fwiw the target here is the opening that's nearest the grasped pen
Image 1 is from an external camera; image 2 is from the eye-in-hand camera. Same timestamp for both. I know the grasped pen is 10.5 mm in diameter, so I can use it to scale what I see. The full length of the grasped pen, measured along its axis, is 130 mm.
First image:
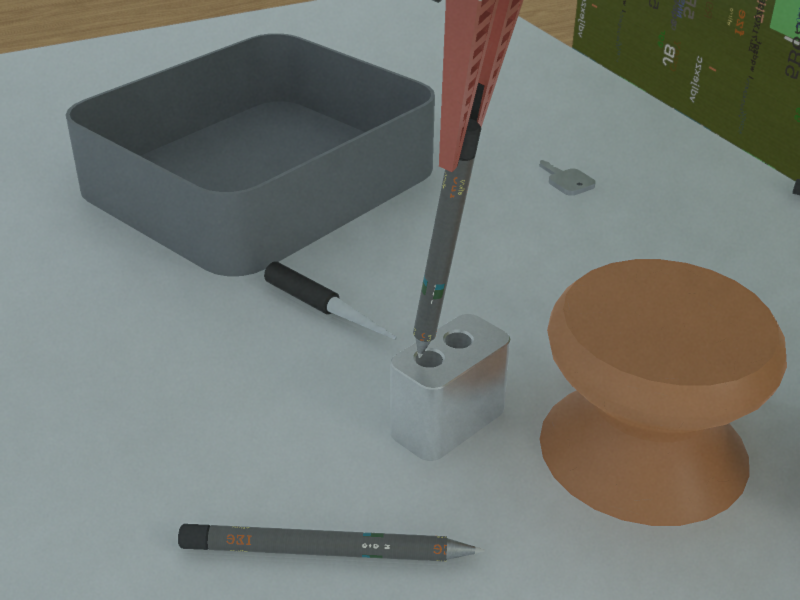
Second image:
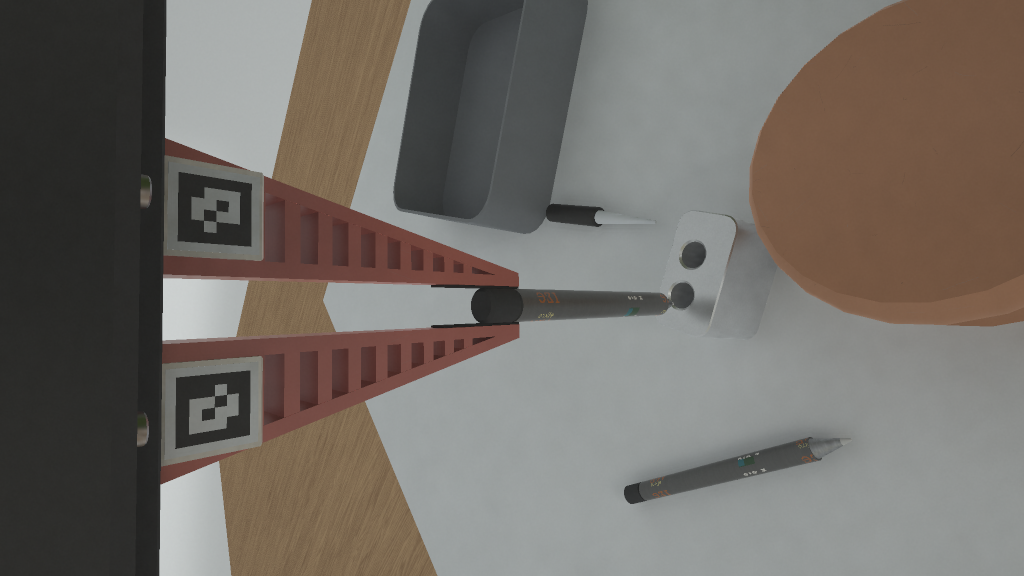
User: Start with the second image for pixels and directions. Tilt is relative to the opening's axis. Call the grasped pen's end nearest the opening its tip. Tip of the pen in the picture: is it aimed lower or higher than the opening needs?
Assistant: higher
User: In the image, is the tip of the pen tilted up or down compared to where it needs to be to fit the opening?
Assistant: up
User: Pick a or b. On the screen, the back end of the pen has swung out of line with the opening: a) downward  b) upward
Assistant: a
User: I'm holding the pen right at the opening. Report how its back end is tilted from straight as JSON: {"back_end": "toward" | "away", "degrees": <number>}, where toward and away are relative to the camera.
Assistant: {"back_end": "toward", "degrees": 11}
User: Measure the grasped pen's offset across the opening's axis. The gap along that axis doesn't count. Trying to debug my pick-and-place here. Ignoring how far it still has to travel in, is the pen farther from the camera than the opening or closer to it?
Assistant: Farther
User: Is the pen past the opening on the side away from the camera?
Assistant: Yes
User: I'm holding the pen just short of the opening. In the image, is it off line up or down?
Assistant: down
